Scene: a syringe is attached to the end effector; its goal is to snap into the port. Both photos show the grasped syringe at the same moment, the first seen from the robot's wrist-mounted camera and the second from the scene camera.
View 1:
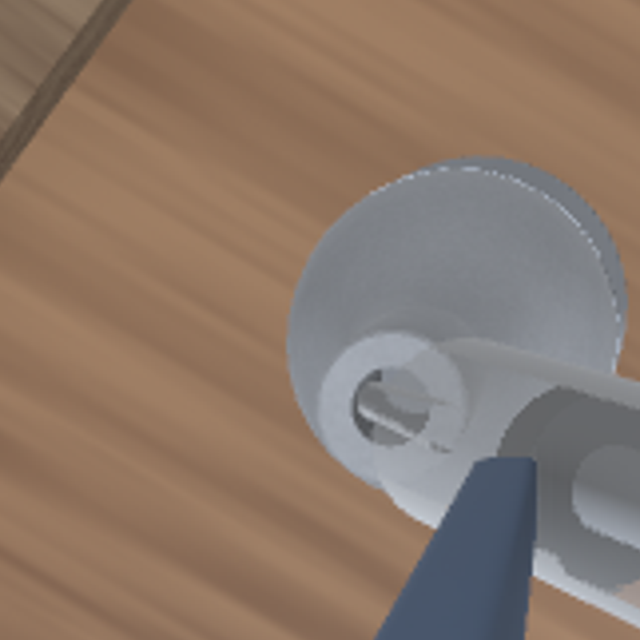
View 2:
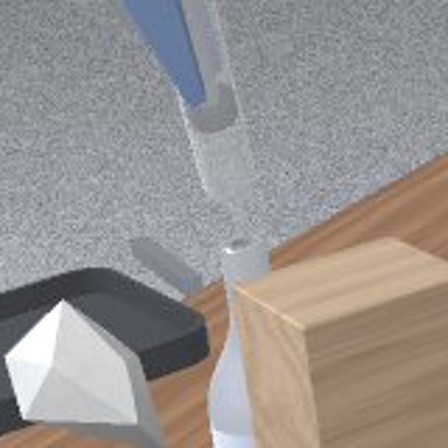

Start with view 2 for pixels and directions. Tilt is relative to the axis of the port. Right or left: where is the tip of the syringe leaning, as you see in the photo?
right
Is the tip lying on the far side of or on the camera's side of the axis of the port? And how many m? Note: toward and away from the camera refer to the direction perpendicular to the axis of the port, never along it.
Far side, 0.0012 m
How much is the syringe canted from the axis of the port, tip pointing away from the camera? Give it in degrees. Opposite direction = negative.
26
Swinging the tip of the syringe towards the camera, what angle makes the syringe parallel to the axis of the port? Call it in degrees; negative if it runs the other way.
26
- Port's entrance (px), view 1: (391, 406)
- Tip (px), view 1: (374, 400)
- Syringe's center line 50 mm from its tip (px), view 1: (585, 479)
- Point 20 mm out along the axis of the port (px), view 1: (360, 441)
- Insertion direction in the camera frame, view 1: [-0.01, 0.07, 1.00]
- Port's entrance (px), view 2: (242, 242)
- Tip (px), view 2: (244, 237)
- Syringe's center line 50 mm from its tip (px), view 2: (212, 113)
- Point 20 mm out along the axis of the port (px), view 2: (232, 179)
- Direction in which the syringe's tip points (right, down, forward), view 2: [0.10, 0.66, 0.75]
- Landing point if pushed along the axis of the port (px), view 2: (245, 240)
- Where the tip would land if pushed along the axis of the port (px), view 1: (376, 398)
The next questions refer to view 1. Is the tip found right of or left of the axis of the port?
Left
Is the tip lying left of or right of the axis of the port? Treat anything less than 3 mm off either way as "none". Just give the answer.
none
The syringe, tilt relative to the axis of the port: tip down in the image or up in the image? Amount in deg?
Down, 1°
